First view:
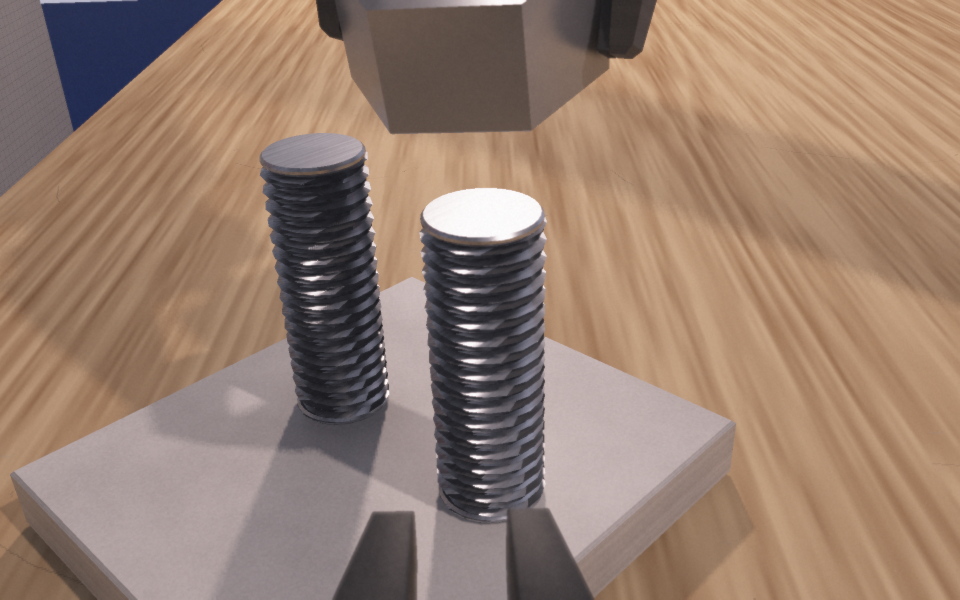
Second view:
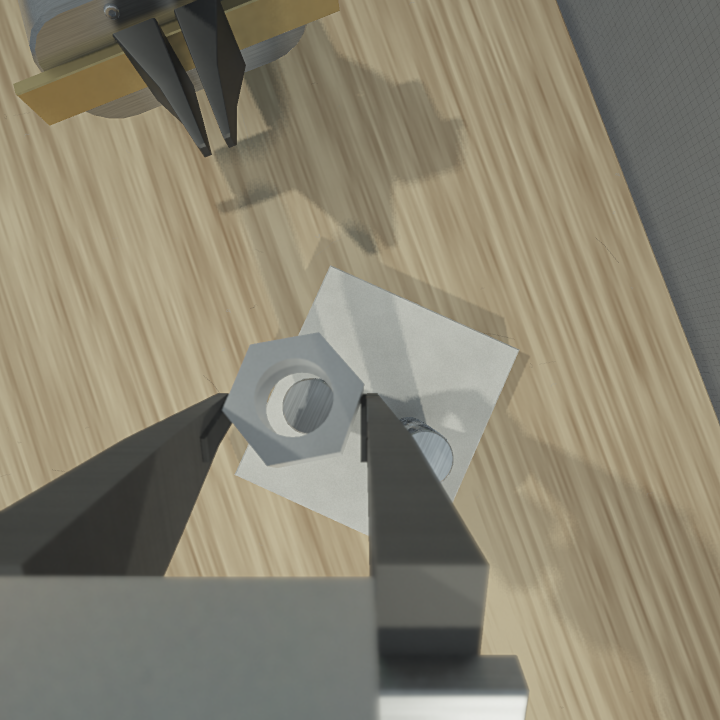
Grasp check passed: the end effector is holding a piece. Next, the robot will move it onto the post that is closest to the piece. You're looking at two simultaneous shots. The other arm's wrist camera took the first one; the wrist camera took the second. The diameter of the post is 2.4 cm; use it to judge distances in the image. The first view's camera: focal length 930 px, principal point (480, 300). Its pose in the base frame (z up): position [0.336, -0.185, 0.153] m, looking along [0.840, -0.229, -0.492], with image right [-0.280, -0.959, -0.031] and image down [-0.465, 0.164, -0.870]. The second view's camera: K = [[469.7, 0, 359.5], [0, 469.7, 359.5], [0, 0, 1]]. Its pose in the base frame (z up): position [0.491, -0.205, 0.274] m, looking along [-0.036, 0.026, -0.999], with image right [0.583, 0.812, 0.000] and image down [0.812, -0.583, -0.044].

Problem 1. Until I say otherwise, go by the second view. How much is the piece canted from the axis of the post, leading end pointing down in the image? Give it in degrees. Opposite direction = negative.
12
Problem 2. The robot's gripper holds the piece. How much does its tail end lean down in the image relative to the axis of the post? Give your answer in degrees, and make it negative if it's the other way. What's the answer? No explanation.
-12
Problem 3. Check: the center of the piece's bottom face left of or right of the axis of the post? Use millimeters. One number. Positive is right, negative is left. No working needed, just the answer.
0
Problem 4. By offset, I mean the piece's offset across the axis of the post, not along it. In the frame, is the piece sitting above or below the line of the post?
Above
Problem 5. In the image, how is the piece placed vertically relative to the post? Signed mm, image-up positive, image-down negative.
+1 mm
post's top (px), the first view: (482, 211)
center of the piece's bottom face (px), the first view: (477, 74)
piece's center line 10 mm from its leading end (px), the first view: (470, 18)
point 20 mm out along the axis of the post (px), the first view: (478, 105)
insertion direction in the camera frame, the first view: [0.03, 0.87, 0.49]
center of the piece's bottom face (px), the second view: (301, 406)
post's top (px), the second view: (310, 406)
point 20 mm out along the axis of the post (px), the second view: (304, 409)
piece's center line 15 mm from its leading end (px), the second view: (296, 399)
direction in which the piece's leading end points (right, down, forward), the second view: [-0.01, 0.25, 0.97]
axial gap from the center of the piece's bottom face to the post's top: 26 mm
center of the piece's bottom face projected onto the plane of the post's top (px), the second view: (309, 403)
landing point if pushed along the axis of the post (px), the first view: (481, 214)
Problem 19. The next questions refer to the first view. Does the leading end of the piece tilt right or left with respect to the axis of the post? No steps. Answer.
right
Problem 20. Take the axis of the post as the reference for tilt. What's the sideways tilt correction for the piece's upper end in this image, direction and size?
Right, 4°
